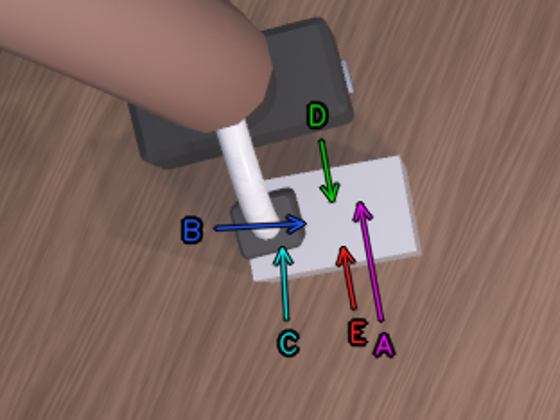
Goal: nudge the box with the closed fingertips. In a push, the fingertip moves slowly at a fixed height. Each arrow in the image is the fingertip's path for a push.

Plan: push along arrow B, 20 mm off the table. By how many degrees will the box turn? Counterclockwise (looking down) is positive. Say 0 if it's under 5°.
0

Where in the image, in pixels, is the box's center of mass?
(333, 221)

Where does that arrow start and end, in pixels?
From (216, 228) to (303, 223)
